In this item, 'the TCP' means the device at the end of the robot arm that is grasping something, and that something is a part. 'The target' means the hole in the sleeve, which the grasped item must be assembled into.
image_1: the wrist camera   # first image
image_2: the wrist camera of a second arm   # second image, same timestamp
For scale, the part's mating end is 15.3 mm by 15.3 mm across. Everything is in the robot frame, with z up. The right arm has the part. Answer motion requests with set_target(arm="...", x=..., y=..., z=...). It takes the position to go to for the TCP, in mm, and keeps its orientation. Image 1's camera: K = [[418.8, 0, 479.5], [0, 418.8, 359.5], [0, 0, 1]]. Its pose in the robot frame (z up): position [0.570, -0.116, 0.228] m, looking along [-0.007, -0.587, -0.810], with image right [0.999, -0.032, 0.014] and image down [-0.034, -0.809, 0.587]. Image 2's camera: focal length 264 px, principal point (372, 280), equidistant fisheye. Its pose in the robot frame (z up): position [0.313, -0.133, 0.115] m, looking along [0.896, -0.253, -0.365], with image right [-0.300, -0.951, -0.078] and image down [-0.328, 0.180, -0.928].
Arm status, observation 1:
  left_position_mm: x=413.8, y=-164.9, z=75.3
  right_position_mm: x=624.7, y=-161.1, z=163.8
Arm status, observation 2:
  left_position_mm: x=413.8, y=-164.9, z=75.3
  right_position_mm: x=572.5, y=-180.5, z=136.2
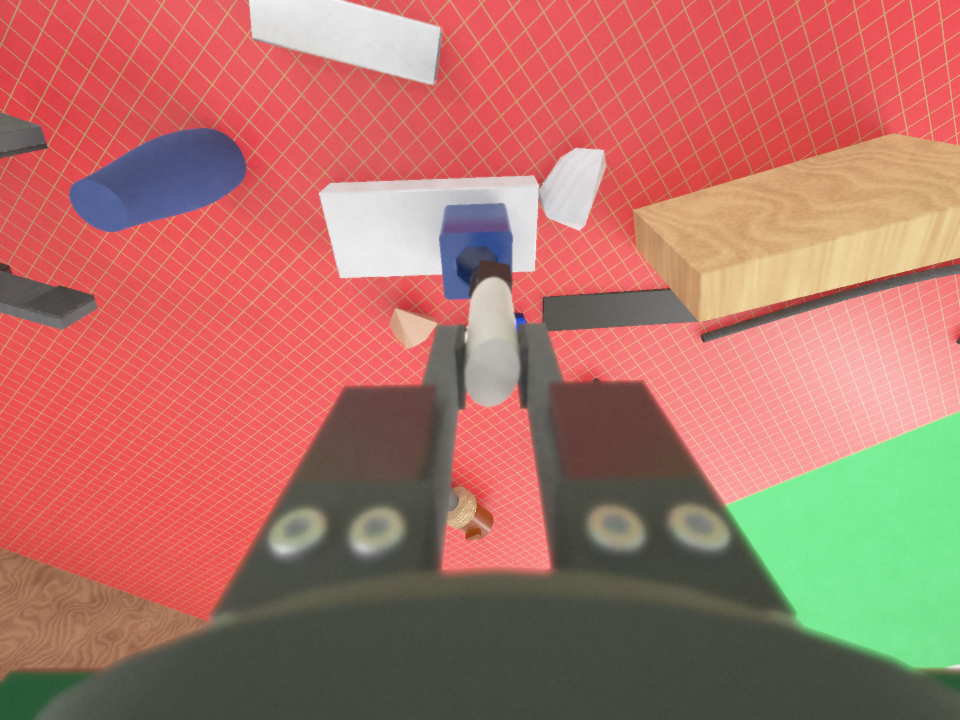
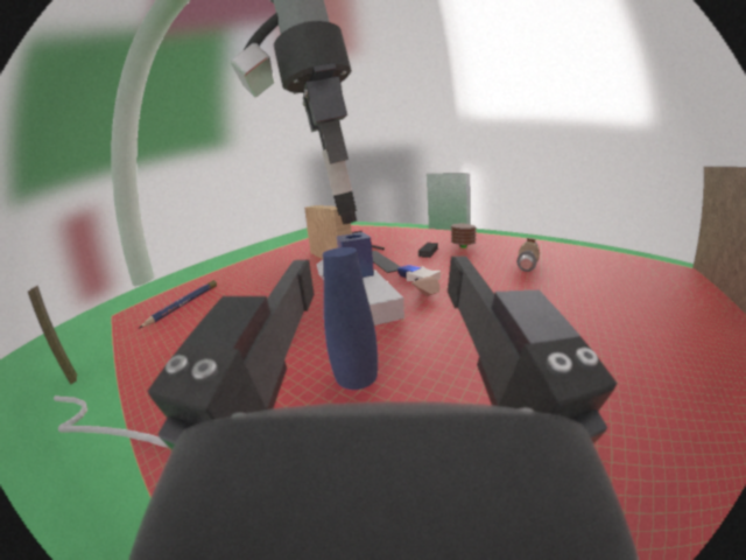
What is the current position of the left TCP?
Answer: x=413.8, y=-164.9, z=75.3
